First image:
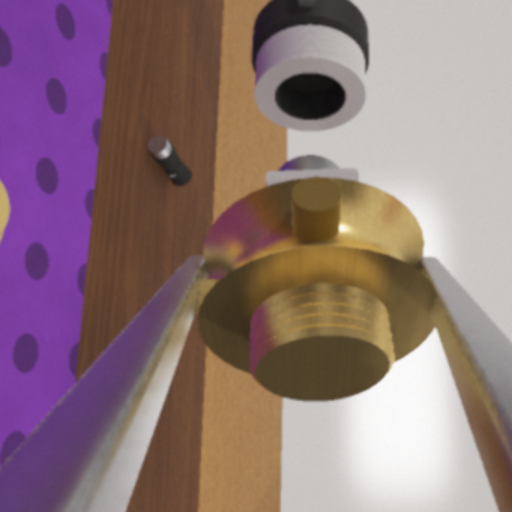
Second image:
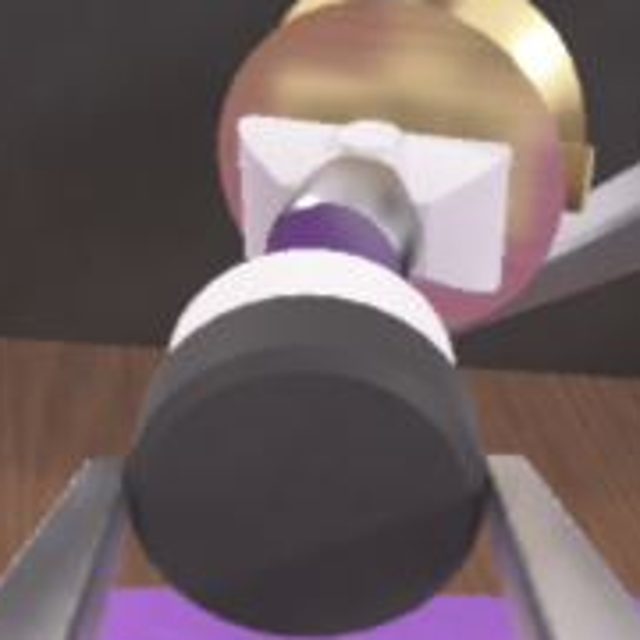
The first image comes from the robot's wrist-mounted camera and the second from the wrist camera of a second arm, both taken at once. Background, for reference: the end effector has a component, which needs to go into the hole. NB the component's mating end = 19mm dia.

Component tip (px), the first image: [308, 181]
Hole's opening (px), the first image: [310, 97]
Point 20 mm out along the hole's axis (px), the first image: [309, 156]
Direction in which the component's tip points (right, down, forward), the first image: [-0.05, -0.77, 0.63]
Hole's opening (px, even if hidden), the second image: [310, 382]
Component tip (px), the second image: [333, 267]
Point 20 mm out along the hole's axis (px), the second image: [313, 299]
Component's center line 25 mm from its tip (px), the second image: [383, 184]
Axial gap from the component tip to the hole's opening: 29.3 mm
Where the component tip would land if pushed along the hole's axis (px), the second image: [331, 384]
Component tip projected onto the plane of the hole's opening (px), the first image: [309, 92]

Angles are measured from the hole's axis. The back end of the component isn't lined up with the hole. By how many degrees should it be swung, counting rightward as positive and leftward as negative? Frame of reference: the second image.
-16°

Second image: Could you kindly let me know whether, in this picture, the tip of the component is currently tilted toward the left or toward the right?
The tip is tilted toward the left.

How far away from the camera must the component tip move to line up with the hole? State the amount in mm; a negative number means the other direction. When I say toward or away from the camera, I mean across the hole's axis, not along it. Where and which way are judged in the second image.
-0.2

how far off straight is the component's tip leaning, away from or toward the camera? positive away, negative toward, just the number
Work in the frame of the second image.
+4°

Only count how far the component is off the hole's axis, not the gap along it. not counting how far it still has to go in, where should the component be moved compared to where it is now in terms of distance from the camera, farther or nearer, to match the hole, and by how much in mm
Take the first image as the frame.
farther, 2.3 mm

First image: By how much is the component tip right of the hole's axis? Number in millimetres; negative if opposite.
-0.2

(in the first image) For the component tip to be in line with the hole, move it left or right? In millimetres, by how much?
0.2 mm right
